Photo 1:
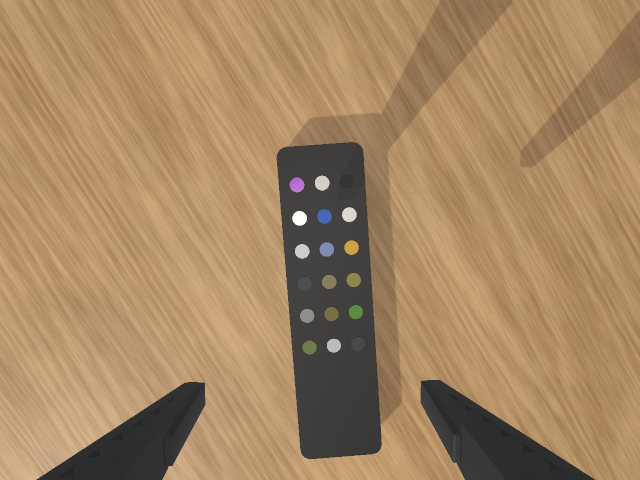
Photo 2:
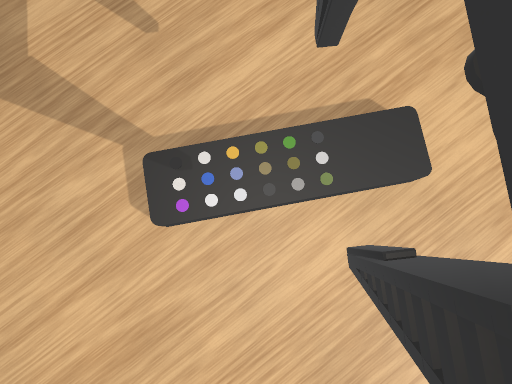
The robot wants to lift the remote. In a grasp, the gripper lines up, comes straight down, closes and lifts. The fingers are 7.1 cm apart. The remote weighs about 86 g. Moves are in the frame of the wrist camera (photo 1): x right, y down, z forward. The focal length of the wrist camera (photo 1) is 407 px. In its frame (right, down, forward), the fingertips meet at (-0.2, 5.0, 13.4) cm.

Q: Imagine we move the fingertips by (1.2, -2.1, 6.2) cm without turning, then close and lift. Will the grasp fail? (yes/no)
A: yes

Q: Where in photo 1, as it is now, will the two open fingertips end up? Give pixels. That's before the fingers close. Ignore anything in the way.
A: (266, 301) and (413, 301)

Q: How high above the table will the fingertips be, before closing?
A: 2.0 cm
